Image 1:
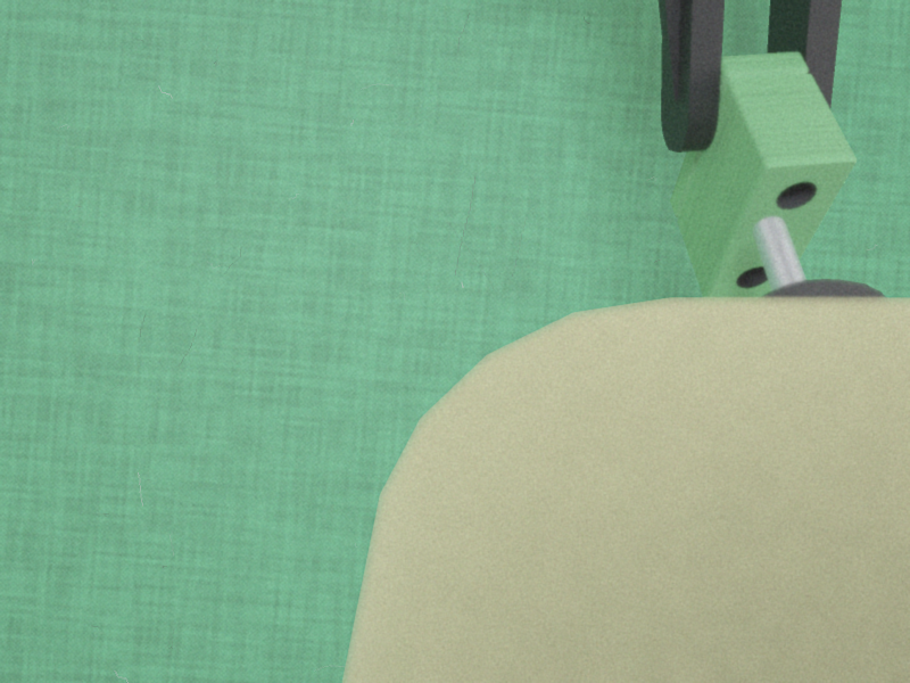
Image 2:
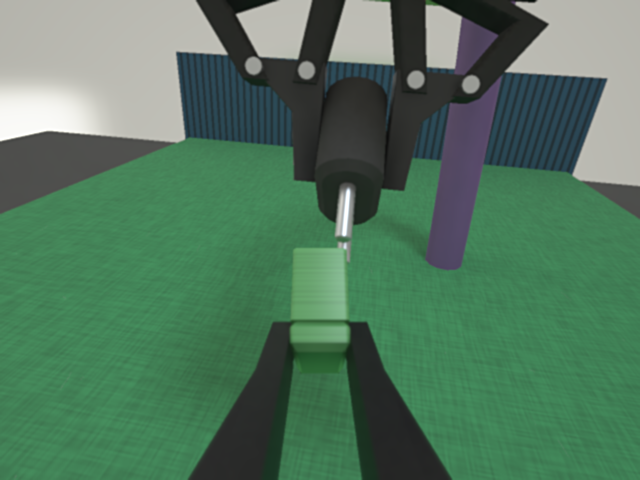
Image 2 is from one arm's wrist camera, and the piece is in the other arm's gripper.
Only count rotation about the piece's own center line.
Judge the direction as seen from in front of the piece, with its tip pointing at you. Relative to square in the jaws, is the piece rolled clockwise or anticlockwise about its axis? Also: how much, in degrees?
3.3° anticlockwise
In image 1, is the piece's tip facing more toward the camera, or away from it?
Away
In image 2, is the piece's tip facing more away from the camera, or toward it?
Toward
